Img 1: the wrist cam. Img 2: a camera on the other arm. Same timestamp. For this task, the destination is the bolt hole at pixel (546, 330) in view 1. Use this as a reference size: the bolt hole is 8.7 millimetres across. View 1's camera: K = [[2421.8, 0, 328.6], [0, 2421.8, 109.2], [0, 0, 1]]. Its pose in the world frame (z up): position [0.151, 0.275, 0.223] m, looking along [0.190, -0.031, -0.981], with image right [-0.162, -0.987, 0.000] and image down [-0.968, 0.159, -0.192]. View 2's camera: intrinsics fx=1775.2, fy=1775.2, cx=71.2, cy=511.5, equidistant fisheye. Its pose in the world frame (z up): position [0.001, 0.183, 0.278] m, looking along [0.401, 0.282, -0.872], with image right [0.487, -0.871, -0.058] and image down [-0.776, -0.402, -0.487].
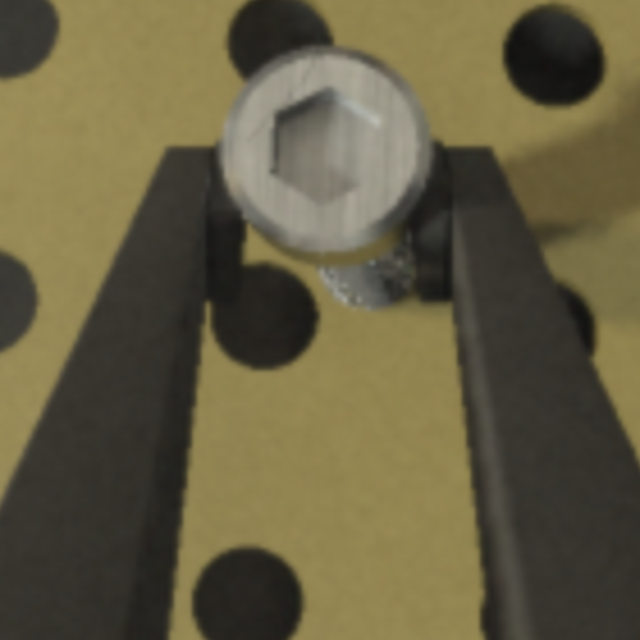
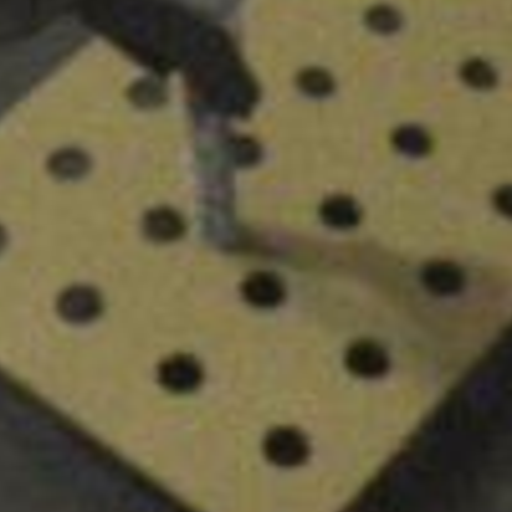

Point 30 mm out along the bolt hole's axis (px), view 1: [585, 284]
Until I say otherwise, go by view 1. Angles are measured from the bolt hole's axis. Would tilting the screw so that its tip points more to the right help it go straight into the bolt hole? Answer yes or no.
no
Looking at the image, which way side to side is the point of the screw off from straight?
Right
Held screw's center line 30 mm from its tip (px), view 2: [208, 111]
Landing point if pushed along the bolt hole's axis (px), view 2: [216, 231]
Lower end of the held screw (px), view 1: [369, 262]
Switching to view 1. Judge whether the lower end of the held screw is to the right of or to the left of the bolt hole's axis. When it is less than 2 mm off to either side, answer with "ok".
Left
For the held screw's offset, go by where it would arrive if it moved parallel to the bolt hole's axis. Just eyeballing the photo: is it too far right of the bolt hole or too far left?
It's too far left.
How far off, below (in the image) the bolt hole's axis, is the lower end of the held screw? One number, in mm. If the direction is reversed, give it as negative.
-5.4
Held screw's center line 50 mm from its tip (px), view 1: [327, 152]
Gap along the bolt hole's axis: 0.4 mm
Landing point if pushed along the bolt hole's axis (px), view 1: [369, 263]
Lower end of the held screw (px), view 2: [216, 230]
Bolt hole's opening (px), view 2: [263, 289]
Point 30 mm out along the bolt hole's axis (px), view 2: [269, 178]
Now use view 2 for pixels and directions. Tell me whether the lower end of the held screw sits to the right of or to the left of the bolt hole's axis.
Left
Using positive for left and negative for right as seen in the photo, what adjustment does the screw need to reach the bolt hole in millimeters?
-8.6 mm
